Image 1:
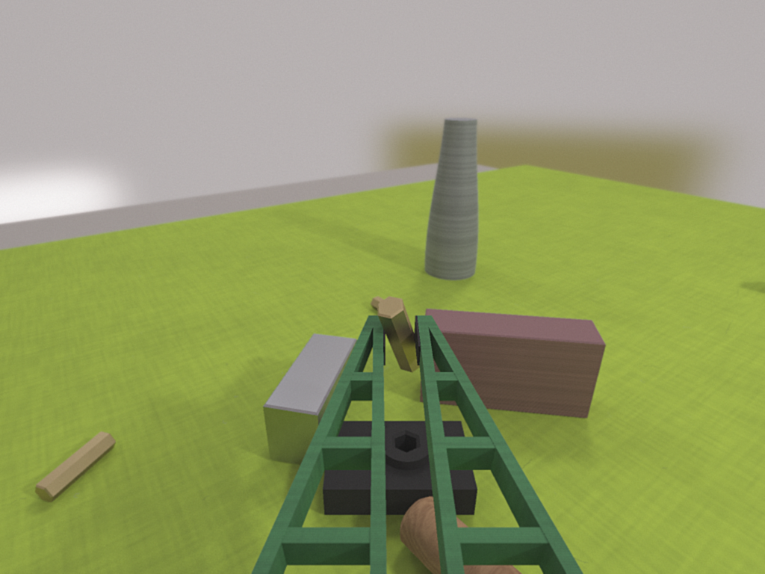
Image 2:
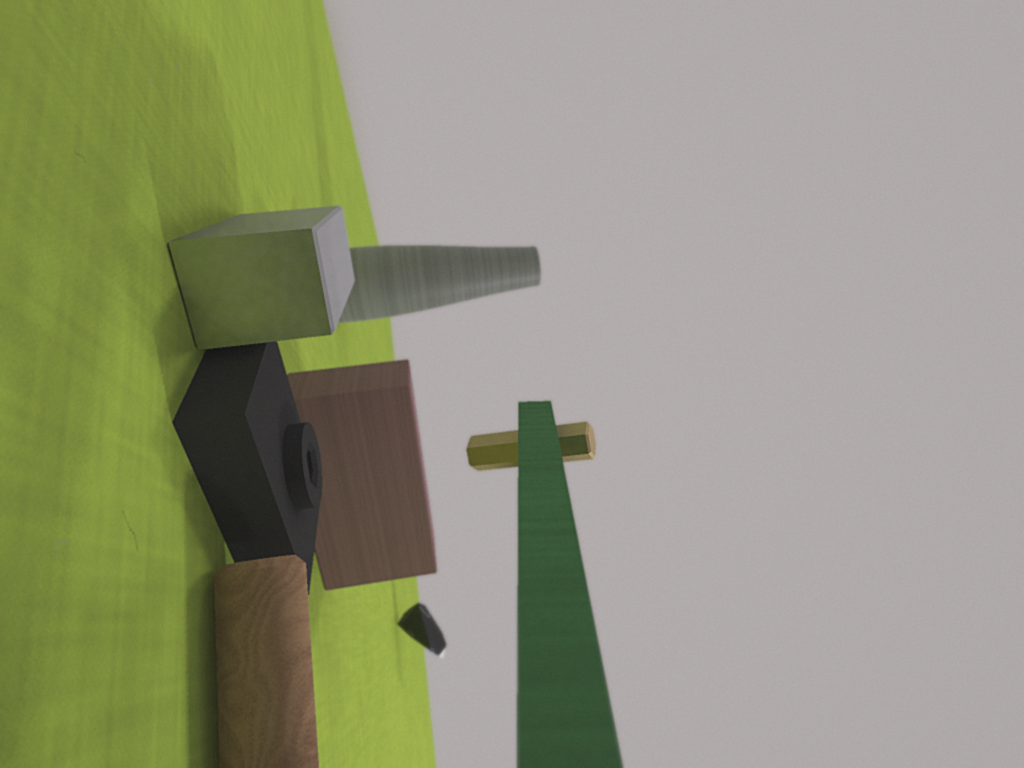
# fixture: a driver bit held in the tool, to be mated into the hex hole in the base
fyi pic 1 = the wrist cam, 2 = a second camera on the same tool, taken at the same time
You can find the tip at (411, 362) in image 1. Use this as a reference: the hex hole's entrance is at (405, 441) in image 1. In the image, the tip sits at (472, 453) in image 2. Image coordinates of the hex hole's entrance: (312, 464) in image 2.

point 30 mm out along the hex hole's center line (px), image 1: (408, 380)
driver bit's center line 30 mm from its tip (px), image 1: (390, 308)
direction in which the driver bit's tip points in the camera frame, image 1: [0.27, 0.67, 0.69]
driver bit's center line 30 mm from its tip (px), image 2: (586, 440)
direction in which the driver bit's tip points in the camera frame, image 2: [-0.93, 0.14, 0.33]
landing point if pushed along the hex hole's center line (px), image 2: (311, 475)
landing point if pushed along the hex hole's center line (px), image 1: (408, 447)

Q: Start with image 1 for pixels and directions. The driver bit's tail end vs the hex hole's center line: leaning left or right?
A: left

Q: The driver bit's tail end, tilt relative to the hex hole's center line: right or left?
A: left

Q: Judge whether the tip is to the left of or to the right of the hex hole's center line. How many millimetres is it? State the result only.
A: right, 0.9 mm

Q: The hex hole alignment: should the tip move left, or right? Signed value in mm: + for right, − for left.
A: -0.9

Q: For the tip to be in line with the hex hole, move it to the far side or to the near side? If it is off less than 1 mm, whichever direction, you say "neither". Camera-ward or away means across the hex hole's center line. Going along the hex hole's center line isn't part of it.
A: far side

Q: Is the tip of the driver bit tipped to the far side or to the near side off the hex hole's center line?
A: far side

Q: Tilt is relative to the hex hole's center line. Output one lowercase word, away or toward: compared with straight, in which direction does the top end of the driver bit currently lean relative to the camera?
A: toward
